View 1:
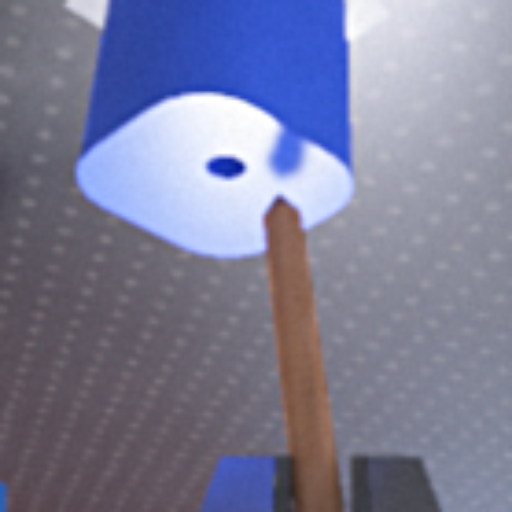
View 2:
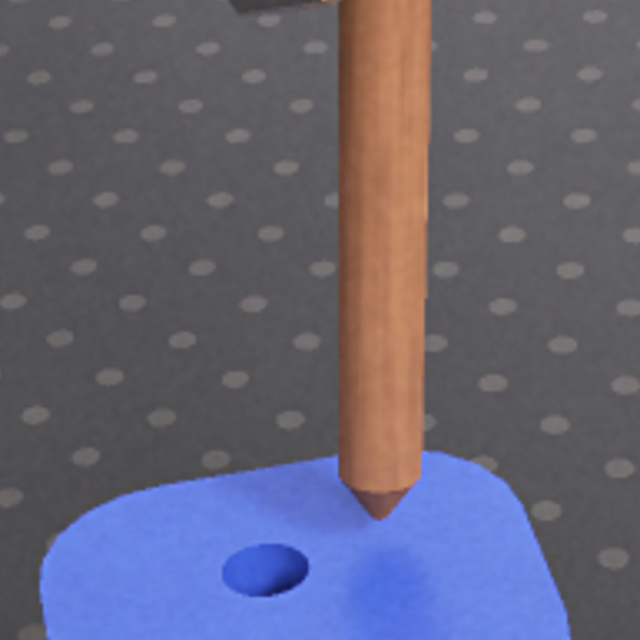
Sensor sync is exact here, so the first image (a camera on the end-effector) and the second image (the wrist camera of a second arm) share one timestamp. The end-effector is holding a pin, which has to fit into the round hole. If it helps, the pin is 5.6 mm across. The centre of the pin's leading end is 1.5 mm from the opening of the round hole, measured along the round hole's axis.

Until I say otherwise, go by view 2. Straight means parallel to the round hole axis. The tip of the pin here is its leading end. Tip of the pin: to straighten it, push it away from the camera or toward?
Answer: Away
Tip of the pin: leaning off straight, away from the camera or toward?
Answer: Toward
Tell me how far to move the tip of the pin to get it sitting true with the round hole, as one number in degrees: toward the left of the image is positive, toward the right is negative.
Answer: -5°
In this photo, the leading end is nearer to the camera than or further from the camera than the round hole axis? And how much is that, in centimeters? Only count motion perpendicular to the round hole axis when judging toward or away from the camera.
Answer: Further, 0.28 cm
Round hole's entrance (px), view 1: (226, 167)
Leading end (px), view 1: (279, 195)
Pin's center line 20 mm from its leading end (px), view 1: (296, 326)
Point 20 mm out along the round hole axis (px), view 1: (217, 299)
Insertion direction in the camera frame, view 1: [0.00, -0.75, 0.67]
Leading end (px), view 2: (379, 515)
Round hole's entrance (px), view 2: (265, 569)
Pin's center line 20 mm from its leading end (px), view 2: (382, 237)
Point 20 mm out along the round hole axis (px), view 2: (235, 311)
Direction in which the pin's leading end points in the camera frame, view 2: [0.03, 0.82, 0.57]
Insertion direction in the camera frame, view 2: [0.11, 0.76, 0.65]
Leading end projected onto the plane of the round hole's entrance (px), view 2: (380, 533)
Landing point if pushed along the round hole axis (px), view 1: (279, 186)
